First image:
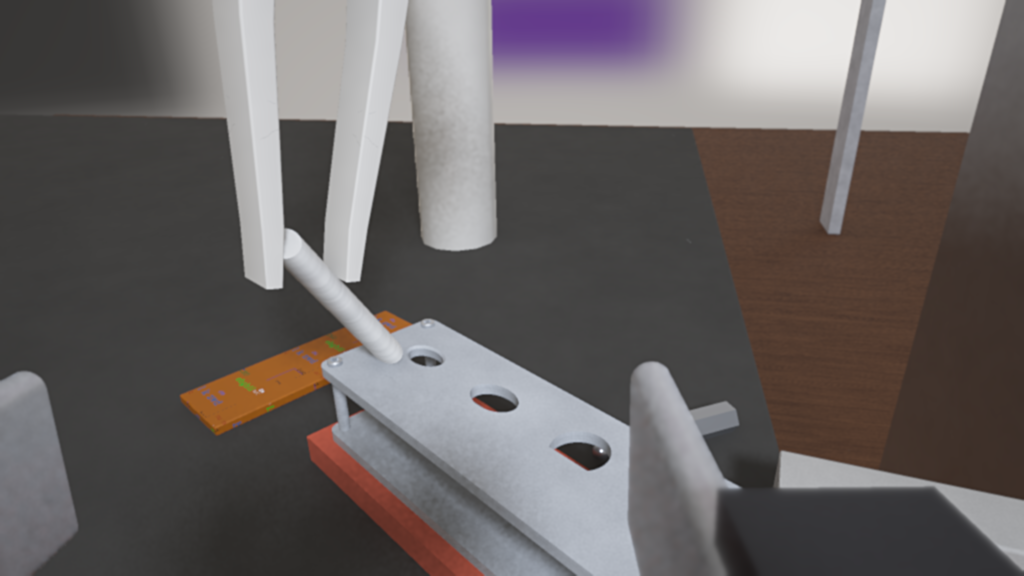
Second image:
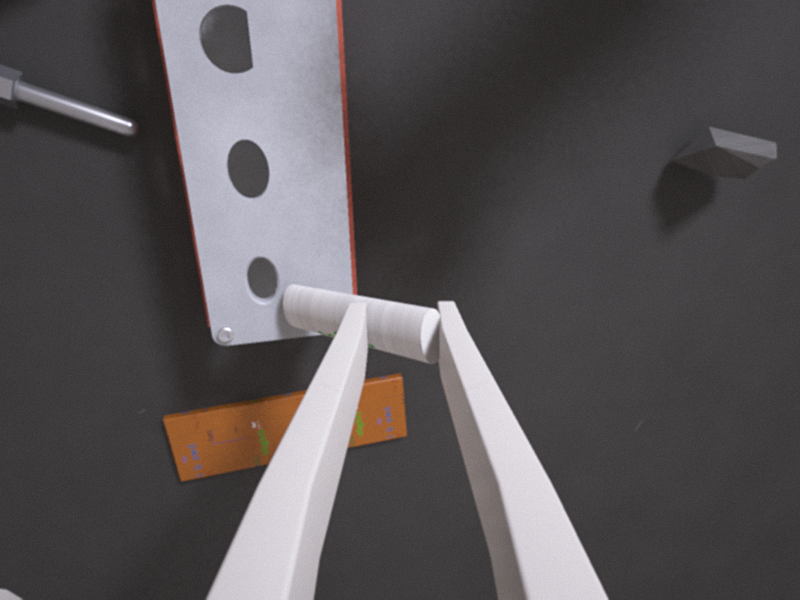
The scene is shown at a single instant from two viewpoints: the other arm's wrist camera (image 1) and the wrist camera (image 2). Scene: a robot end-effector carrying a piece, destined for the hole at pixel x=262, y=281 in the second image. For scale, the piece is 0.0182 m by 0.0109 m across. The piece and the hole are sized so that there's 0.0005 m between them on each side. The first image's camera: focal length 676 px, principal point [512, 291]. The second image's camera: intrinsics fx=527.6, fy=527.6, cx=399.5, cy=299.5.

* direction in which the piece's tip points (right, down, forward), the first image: [0.32, 0.54, 0.78]
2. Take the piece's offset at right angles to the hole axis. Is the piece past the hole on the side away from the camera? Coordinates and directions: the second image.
Yes
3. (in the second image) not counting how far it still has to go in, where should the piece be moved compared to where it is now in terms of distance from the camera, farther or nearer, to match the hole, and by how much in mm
nearer, 10 mm
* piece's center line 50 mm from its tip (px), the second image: [376, 324]
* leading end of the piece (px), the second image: [294, 305]
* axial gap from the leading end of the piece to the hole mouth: 3 mm
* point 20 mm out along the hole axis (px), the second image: [261, 298]
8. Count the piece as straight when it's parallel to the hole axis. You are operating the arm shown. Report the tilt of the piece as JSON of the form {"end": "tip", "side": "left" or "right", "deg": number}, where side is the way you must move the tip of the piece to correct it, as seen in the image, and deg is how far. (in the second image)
{"end": "tip", "side": "right", "deg": 32}
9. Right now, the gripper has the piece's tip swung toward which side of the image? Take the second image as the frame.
Left
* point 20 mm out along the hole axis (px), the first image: [422, 314]
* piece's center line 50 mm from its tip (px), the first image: [324, 285]
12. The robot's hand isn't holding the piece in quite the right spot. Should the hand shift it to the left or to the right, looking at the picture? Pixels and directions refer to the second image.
It should shift it to the left.
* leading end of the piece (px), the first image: [387, 349]
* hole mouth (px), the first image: [425, 355]
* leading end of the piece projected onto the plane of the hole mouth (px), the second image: [294, 303]
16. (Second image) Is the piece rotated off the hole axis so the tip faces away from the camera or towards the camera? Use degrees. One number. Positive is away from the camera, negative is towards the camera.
11
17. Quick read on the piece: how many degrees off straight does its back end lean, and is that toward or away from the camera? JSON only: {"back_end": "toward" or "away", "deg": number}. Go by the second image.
{"back_end": "toward", "deg": 11}
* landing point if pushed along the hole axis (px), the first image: [387, 356]
